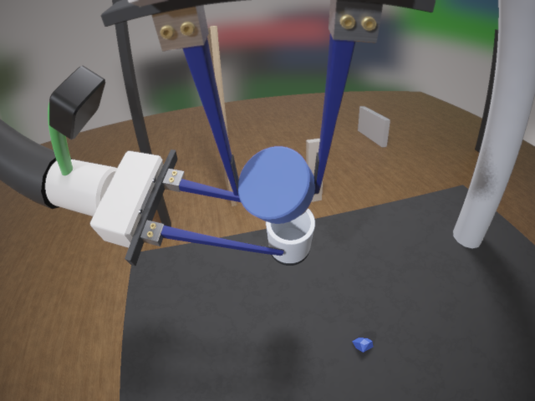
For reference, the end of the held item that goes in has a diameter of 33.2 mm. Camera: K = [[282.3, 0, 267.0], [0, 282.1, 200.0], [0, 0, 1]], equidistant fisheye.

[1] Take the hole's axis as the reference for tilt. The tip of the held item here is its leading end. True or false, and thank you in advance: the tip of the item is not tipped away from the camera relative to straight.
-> False

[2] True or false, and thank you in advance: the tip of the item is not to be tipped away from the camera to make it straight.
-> True

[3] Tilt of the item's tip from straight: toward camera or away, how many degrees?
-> Away, 18°

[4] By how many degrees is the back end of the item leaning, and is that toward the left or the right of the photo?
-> 18°, toward the left.

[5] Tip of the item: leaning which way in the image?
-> Right

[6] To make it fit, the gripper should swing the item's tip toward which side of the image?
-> Left

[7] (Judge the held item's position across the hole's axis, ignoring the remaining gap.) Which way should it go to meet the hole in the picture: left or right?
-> Left

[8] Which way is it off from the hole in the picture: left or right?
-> Right

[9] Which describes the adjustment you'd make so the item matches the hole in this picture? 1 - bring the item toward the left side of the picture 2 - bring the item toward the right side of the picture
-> 1
